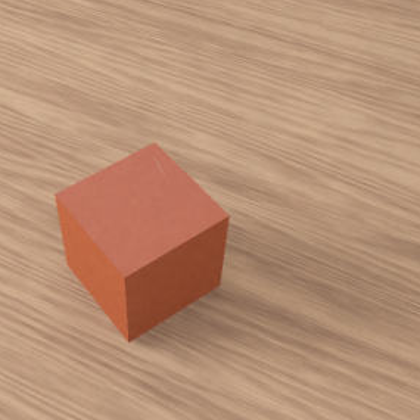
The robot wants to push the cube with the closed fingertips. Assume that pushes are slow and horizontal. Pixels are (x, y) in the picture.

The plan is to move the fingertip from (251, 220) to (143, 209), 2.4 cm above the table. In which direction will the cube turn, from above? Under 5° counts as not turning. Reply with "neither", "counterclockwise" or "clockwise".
counterclockwise

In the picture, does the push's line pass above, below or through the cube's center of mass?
Above it

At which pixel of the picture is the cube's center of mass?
(141, 242)
